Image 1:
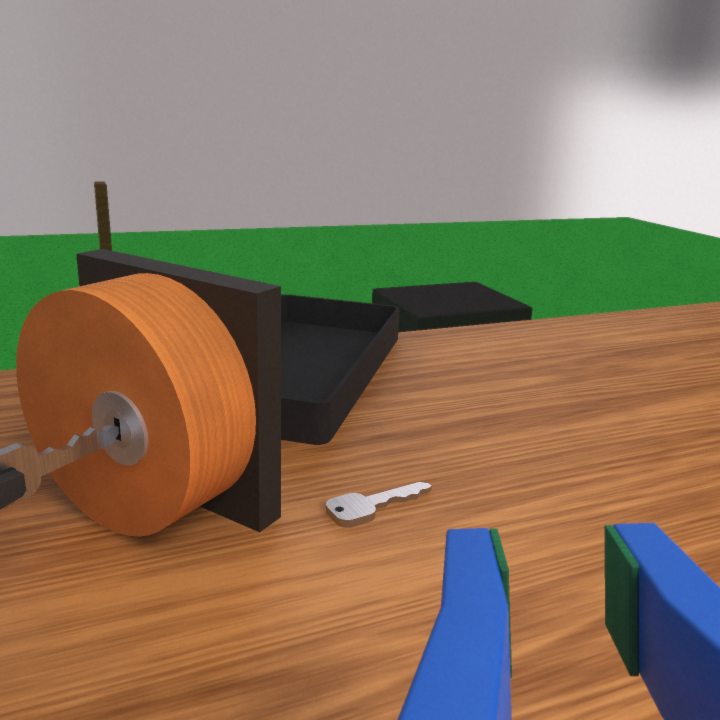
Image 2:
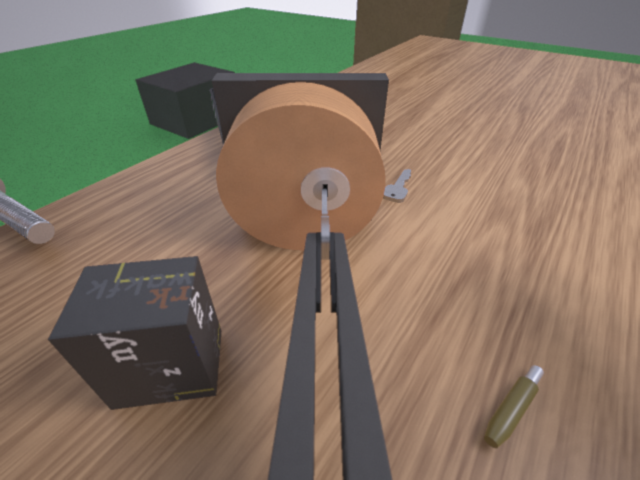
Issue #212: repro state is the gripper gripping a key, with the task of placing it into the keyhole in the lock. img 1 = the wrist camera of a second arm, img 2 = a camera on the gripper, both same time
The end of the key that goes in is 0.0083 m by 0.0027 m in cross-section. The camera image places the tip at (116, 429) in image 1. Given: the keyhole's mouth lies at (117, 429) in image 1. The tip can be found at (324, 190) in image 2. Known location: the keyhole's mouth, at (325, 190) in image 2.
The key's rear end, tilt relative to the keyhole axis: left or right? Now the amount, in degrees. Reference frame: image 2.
0°
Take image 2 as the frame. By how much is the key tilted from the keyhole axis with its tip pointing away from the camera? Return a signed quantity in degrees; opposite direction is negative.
0
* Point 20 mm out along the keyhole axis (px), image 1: (68, 450)
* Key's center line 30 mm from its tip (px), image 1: (40, 462)
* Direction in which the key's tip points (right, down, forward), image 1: [0.53, -0.27, 0.80]
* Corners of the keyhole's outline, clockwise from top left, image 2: (322, 184), (328, 184), (327, 197), (322, 197)
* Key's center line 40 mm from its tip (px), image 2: (325, 237)
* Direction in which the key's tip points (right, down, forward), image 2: [0.00, -0.66, 0.75]
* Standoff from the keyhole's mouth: 0.2 mm
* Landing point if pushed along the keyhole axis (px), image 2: (324, 190)
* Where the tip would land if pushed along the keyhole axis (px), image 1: (116, 428)
